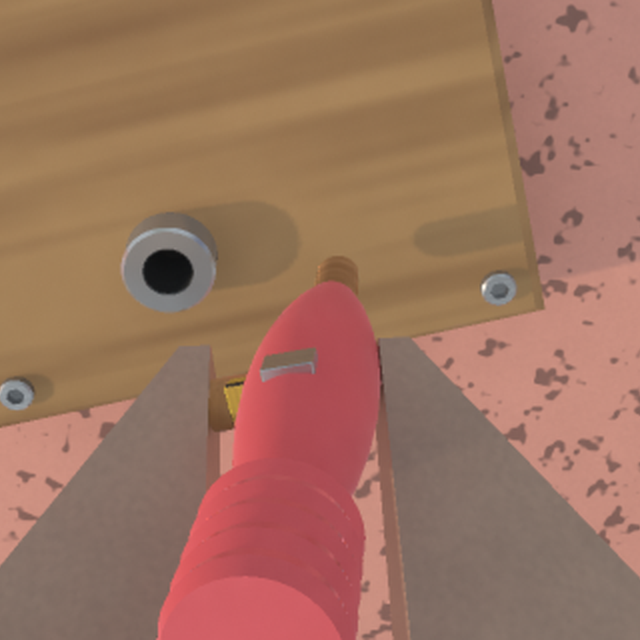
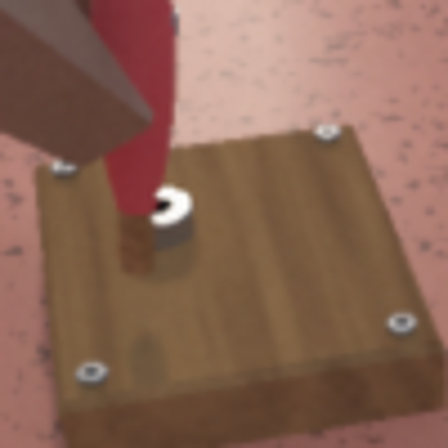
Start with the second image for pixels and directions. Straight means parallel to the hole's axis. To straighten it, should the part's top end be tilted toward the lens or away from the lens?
Toward the lens, 6 degrees.

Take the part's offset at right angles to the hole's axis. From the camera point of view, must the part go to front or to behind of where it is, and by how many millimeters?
To behind, 19.5 mm

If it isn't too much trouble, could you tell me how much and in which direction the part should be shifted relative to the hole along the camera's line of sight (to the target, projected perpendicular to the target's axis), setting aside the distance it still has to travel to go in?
19.5 mm away from the camera

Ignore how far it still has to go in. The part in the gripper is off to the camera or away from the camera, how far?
To the camera, 19.5 mm.

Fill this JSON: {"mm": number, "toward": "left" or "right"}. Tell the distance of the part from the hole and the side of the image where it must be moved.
{"mm": 4.6, "toward": "right"}

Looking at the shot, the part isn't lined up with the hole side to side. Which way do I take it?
Right

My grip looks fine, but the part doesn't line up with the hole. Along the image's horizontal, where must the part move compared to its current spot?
To the right of it.

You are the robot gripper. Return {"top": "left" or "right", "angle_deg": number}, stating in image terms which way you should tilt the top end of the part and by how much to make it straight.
{"top": "left", "angle_deg": 8}
